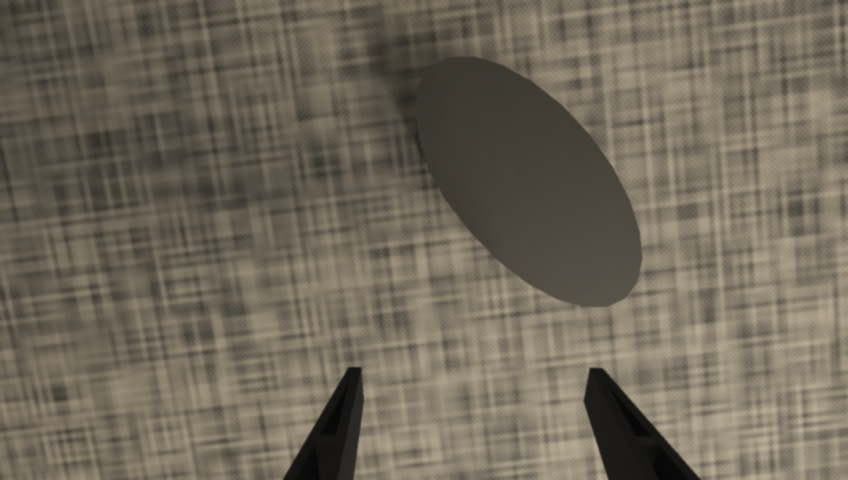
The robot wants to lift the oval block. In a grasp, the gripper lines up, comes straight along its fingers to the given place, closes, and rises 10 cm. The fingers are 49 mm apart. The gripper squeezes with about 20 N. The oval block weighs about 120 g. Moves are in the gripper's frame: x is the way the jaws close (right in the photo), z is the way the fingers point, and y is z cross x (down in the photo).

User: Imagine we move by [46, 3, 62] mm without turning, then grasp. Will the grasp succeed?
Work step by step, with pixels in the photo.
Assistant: Open fingertips: [523, 259] and [671, 259]
Their height above the table: 26 mm
Way in: a finger hits the oval block at [532, 285].
Answer: No.
